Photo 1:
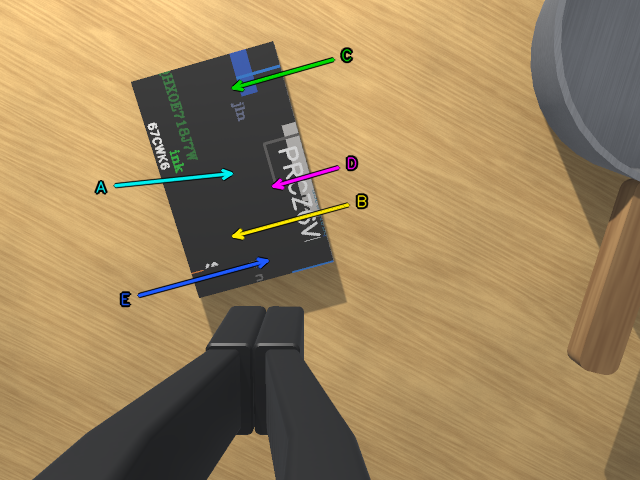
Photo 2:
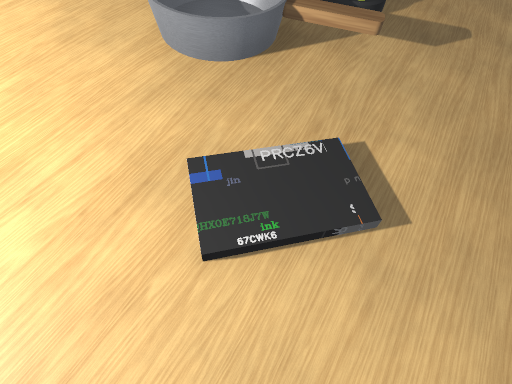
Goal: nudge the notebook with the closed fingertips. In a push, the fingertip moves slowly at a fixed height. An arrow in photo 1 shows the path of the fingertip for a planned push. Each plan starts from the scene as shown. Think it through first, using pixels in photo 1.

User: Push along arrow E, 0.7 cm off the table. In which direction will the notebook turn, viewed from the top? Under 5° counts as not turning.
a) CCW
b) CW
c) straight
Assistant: Center of mass: (236, 174)
Path: (139, 295) to (266, 260)
Looking along the push, its line passes 5.4 cm right of the center of mass.
Pushing on the right turns it counterclockwise.
Answer: a

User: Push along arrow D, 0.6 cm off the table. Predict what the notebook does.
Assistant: Center of mass: (236, 174)
Path: (337, 167) to (273, 186)
Looking along the push, its line passes 1.3 cm left of the center of mass.
Pushing on the left turns it clockwise.
Answer: It slides, and turns clockwise by about 15° (seen from above).

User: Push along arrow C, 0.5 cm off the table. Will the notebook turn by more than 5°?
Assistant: Center of mass: (236, 174)
Path: (332, 59) to (233, 87)
Looking along the push, its line passes 4.7 cm right of the center of mass.
Pushing on the right turns it counterclockwise.
Answer: Yes
